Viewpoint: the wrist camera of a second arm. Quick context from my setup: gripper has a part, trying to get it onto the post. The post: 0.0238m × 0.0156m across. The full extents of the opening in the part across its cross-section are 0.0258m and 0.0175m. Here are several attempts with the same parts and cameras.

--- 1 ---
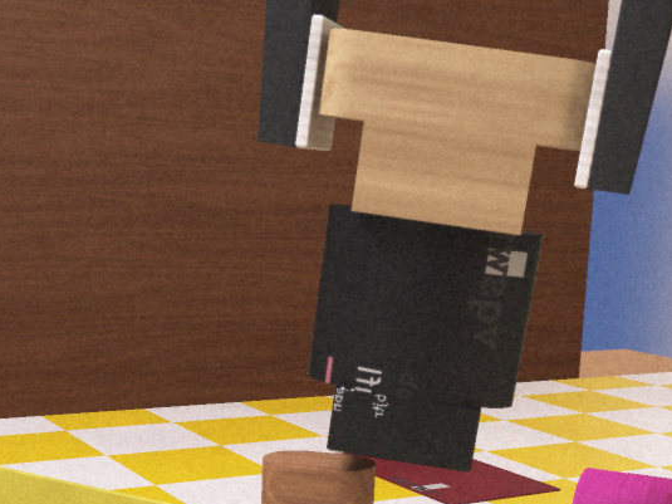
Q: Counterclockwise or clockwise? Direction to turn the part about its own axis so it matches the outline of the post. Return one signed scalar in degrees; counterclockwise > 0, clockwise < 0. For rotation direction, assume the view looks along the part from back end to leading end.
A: -8
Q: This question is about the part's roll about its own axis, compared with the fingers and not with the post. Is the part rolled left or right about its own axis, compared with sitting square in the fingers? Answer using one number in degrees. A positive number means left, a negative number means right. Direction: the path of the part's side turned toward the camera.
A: -8
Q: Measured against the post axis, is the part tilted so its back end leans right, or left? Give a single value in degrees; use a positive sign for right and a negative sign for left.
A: +6

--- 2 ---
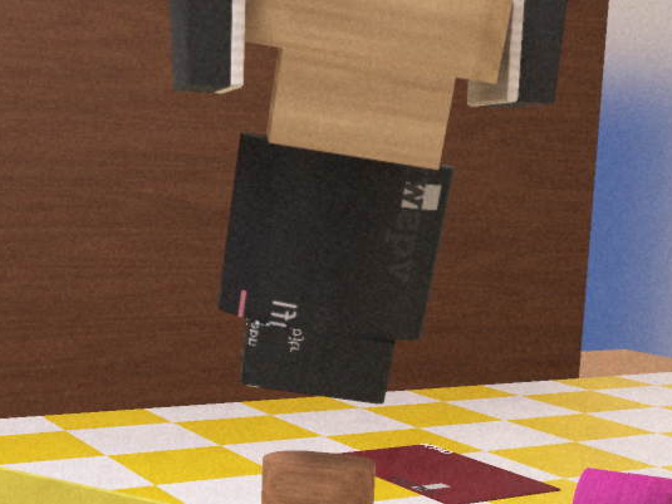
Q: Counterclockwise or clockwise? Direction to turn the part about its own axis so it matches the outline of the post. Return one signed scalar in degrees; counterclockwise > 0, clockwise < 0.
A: -18
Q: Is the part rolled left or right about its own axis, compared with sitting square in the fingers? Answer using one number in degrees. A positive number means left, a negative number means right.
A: +10
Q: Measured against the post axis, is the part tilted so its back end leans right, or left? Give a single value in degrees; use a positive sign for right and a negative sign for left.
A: +7
